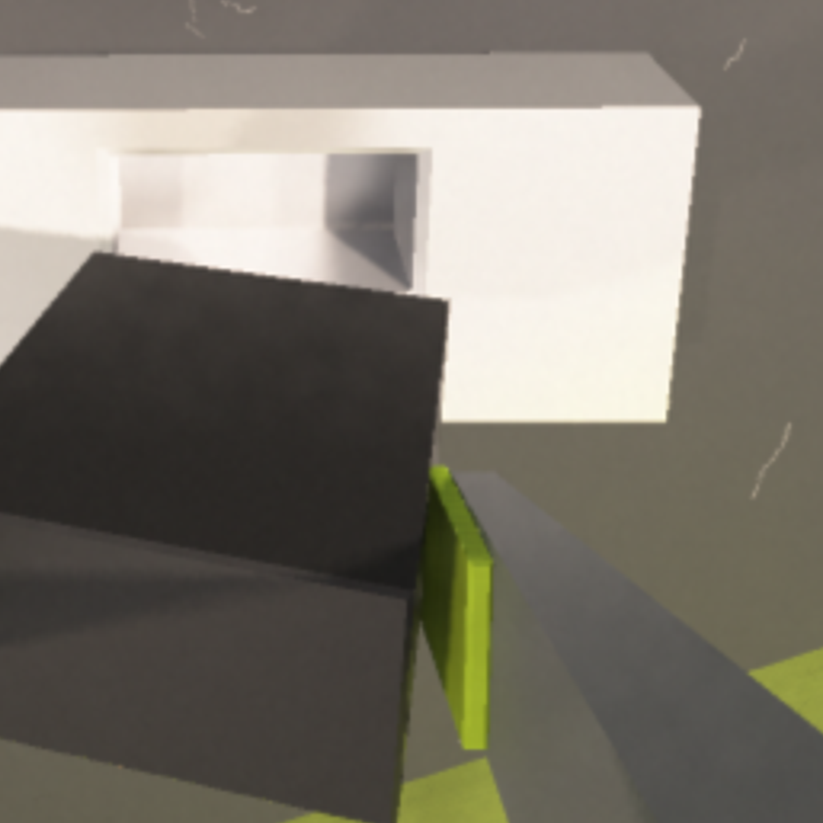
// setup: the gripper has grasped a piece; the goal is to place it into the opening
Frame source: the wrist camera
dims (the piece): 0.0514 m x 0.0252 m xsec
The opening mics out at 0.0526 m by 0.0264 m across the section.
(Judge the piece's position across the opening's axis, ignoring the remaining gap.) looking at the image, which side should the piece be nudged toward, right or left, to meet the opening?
right

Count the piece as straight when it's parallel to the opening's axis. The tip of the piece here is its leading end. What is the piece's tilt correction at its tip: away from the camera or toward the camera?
The tip needs 7° toward the camera.

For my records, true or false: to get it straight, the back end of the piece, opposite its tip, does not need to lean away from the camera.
False

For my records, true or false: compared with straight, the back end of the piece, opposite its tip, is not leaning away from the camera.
True

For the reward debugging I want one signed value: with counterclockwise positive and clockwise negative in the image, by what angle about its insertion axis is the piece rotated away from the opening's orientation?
-2°

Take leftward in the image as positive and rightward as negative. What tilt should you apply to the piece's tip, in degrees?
13°
